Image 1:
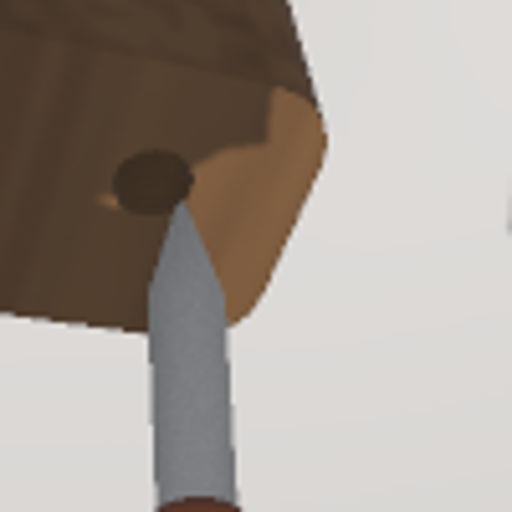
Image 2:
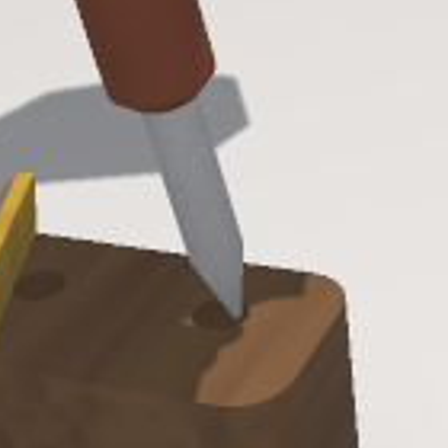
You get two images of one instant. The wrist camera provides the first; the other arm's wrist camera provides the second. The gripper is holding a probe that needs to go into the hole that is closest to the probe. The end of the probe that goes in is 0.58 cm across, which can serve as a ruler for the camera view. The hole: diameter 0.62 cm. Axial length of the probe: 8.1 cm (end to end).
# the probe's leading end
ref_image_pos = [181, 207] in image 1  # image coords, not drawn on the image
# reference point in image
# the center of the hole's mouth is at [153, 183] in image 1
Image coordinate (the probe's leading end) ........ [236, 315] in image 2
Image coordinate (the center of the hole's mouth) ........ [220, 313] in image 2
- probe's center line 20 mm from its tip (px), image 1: [193, 430]
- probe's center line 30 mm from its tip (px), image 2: [160, 75]
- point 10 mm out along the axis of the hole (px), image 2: [210, 232]
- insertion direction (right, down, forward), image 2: [0.08, 0.91, 0.41]
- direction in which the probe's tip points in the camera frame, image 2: [0.22, 0.85, 0.49]
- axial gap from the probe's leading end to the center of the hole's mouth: 1 mm
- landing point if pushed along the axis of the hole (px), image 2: [237, 322]
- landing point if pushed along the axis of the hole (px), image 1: [179, 199]
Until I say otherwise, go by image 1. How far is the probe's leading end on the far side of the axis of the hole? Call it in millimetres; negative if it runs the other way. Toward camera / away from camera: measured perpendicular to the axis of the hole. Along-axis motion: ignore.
+2
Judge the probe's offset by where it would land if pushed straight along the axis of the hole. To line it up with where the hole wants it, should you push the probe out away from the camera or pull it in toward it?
Pull in
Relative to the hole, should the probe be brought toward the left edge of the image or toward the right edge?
It should be brought toward the left edge.
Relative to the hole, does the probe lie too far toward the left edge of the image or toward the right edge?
It lies too far toward the right edge.
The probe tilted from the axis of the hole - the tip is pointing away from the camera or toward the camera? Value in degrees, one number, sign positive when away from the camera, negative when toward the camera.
-5
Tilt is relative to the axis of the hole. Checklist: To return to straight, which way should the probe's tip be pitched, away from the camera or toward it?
The tip should be pitched 5° away from the camera.
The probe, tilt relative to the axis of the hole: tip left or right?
right
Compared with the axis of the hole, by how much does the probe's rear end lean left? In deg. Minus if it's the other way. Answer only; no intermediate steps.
+9
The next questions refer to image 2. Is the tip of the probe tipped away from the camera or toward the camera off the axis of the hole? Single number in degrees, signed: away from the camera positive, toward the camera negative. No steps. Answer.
+5
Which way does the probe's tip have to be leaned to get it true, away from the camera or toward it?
Toward
